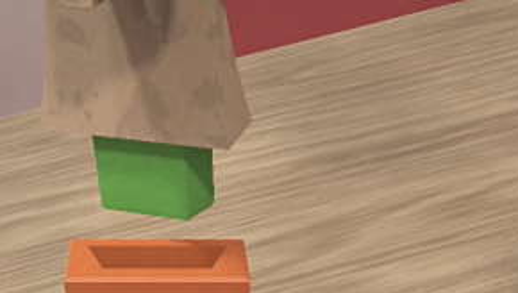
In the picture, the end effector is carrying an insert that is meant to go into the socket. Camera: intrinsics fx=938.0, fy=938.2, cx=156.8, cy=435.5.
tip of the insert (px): x=152, y=206
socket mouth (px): x=157, y=257
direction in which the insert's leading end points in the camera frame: [0.08, 0.74, 0.67]
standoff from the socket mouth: 3.4 mm
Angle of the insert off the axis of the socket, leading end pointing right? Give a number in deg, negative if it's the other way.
+5
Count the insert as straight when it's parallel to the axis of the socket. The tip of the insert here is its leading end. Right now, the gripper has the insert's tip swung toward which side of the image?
Right
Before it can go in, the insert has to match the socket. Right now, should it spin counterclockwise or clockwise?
counterclockwise
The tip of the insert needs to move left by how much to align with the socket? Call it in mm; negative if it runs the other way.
-0.6
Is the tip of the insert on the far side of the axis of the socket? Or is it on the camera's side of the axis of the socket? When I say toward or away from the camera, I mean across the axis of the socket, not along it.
far side
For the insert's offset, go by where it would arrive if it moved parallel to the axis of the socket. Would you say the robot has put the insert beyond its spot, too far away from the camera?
Yes
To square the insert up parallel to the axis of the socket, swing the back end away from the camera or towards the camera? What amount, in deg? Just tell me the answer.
away, 4°
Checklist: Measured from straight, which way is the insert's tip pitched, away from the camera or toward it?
The tip is pitched 4° away from the camera.
